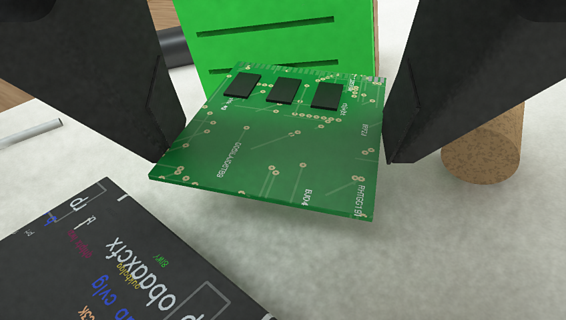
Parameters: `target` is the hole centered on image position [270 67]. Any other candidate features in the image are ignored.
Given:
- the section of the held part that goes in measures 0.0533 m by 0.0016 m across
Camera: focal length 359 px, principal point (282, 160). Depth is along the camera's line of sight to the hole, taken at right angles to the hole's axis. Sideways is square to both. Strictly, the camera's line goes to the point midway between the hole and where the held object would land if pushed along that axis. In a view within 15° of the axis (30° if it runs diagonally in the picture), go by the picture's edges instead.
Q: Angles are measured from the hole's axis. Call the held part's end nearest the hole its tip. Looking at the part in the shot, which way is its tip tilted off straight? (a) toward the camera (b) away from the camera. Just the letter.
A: a
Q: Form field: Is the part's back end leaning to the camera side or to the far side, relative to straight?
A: The back end leans 2° to the far side.
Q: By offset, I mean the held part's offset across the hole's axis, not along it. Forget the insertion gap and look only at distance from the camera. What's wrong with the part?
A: Too close to the camera.
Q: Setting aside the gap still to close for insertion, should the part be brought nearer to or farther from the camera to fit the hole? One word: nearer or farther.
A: farther
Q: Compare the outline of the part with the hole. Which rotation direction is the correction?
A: Counterclockwise
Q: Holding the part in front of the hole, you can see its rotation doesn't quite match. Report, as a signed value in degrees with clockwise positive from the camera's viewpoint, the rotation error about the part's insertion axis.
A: +11 degrees
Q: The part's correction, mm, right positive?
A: -14 mm
